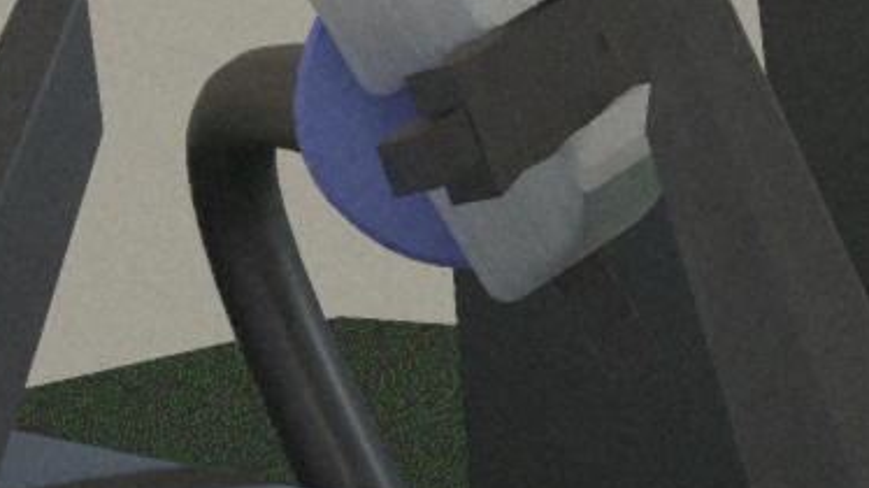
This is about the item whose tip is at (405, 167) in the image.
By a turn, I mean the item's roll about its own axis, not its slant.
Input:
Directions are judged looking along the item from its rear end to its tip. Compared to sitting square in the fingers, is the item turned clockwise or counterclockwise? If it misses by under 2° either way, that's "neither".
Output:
Counterclockwise
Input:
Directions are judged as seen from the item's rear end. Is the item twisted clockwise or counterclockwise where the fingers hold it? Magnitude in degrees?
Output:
Counterclockwise, 13.5°
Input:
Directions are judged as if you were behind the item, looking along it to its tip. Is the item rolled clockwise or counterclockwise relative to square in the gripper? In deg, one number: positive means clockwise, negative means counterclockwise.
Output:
-13.5
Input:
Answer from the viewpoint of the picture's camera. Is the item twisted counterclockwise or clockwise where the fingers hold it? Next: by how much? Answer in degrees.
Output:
Clockwise, 13.5°
